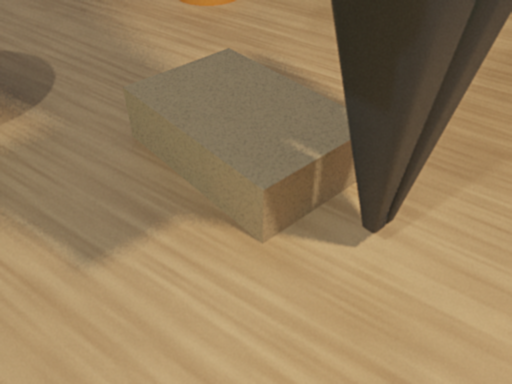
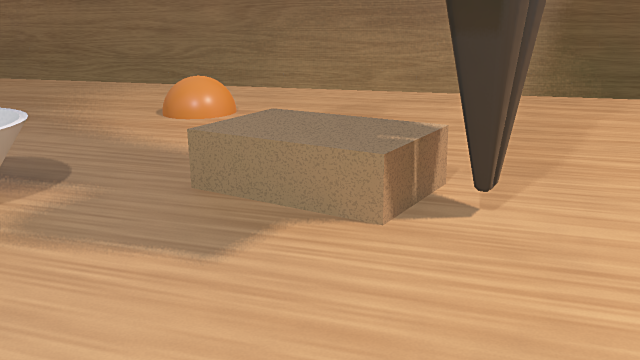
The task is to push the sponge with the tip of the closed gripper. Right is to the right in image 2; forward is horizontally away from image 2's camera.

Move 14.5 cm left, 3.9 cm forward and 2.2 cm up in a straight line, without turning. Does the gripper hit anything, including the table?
Yes.
